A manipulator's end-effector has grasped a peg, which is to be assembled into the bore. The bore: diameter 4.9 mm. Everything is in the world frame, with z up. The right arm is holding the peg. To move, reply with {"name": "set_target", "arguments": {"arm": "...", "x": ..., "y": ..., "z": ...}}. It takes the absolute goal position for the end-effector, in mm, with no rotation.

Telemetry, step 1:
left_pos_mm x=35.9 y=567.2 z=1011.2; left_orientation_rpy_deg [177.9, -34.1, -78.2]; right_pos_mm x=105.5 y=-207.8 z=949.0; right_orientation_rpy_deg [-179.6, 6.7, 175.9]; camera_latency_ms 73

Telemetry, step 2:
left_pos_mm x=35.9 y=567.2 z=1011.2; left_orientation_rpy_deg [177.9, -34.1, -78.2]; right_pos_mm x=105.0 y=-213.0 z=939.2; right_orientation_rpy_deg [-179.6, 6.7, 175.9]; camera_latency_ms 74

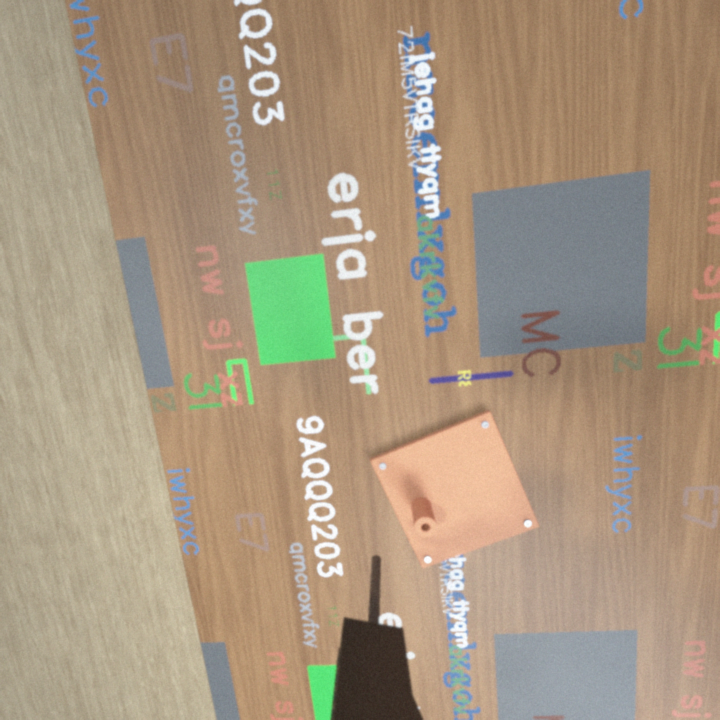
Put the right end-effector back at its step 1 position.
{"name": "set_target", "arguments": {"arm": "right", "x": 105.5, "y": -207.8, "z": 949.0}}
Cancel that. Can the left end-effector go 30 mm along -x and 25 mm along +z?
{"name": "set_target", "arguments": {"arm": "left", "x": 5.9, "y": 567.2, "z": 1036.2}}
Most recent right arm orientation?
[-179.6, 6.7, 175.9]
